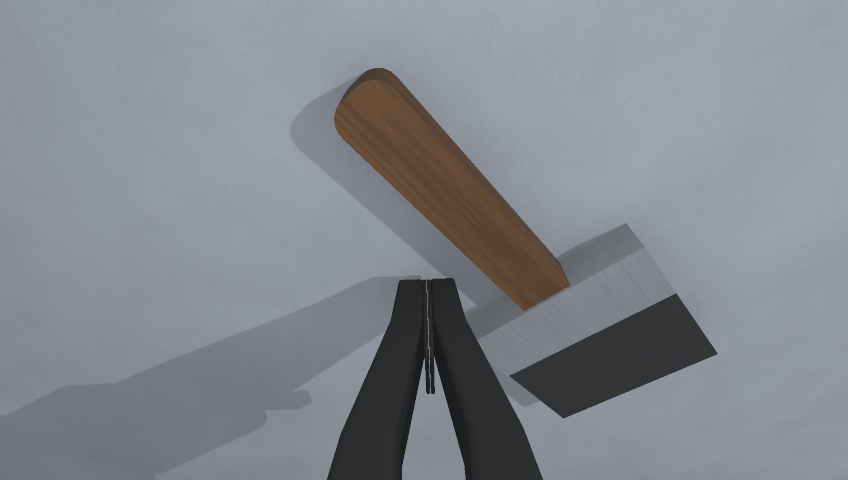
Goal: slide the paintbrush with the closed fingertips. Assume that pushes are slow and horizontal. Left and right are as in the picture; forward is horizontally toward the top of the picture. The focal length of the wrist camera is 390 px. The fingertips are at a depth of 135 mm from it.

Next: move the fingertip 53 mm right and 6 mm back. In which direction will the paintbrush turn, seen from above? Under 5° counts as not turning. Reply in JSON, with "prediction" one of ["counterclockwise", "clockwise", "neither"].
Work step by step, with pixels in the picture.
The push goes from (427, 298) to (574, 308).
In the picture, it goes mostly right.
The center of mass is at (557, 302). Projected to the push's height, it's at (559, 307).
The push's line passes through the center of mass.
Pushing right, through the center of mass, slides it with almost no turn.
Answer: {"prediction": "neither"}
